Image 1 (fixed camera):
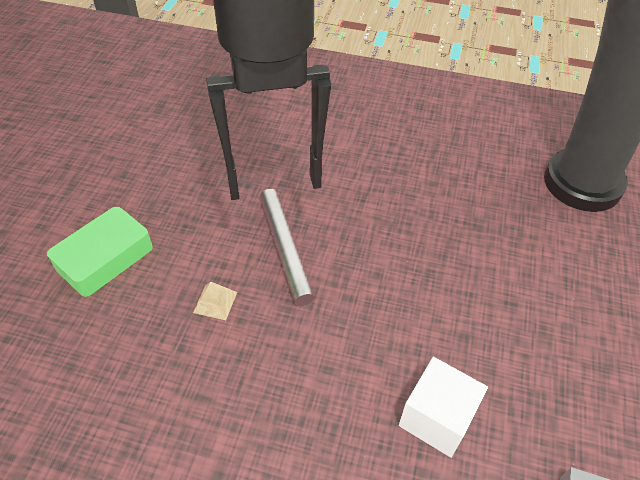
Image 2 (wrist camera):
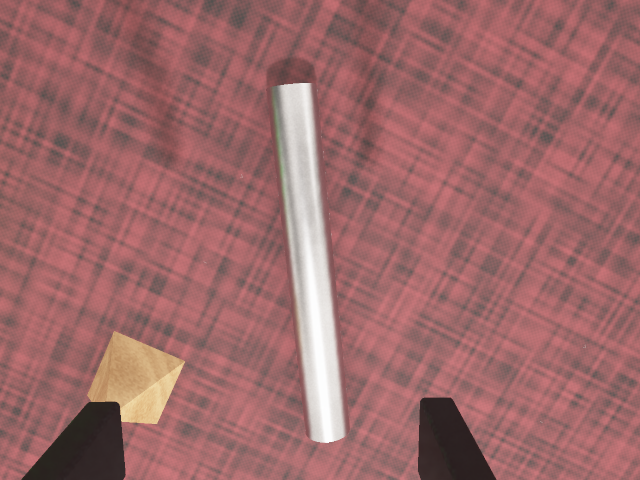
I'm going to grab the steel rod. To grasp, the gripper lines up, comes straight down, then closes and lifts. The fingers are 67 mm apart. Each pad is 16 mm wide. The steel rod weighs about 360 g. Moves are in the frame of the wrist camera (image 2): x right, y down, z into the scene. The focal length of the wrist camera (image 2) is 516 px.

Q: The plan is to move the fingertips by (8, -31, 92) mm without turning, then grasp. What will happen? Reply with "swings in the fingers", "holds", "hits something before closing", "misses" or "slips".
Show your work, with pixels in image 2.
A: Open fingertips: (229, 274) and (393, 272)
Their height above the table: 16 mm
Way in: clear.
The fingers overlap it by 4 mm from their tips.
They meet a corner or a slope.
That's too steep for friction to hold.
Answer: slips

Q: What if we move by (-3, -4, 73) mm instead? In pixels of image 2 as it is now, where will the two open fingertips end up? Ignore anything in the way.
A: (191, 352) and (373, 350)

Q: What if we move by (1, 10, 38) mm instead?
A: (174, 422) and (397, 419)
